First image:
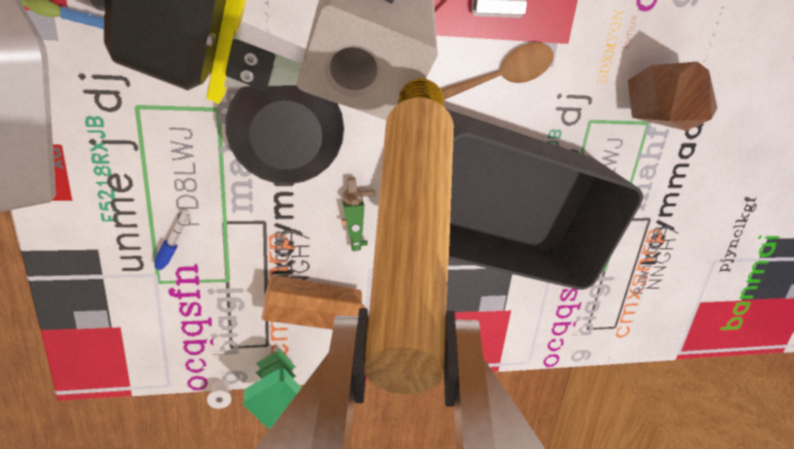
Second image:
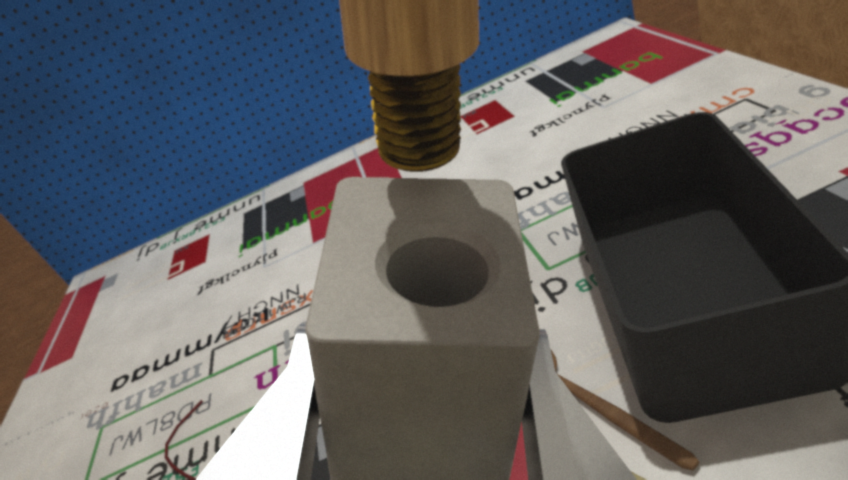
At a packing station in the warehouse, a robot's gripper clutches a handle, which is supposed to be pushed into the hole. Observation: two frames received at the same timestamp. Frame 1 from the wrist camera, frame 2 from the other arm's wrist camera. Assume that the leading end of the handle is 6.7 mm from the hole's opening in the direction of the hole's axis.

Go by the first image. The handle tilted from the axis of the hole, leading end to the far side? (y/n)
yes
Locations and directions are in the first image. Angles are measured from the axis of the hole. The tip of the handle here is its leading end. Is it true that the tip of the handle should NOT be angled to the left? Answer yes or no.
no
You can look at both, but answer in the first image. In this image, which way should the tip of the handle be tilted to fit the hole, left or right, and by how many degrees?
Left, 3 degrees
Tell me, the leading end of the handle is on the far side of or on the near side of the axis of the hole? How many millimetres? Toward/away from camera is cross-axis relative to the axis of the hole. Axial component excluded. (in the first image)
5.0 mm to the far side
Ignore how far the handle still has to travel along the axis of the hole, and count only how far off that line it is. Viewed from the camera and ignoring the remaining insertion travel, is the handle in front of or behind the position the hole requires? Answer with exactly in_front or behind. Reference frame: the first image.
behind
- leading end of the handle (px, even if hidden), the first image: (421, 98)
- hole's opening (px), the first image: (353, 71)
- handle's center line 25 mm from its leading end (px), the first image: (418, 135)
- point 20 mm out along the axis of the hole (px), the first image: (349, 103)
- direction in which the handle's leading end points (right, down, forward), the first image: [0.07, -0.64, 0.76]
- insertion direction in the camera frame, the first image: [0.02, -0.71, 0.70]
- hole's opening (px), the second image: (437, 261)
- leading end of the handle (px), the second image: (419, 148)
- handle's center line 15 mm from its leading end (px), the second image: (414, 75)
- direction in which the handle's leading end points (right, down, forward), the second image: [0.06, 0.71, 0.70]
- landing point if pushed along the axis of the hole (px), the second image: (418, 178)
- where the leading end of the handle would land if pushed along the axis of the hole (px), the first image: (420, 87)
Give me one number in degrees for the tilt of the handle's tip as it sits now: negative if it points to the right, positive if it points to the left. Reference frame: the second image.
-4°
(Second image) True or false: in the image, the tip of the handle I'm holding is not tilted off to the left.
True
